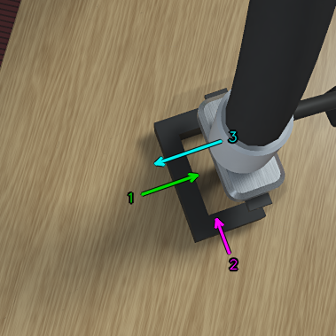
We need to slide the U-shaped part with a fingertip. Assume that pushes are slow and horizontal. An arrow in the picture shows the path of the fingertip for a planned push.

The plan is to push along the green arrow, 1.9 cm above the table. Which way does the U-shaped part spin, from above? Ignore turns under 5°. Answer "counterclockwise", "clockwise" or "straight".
straight
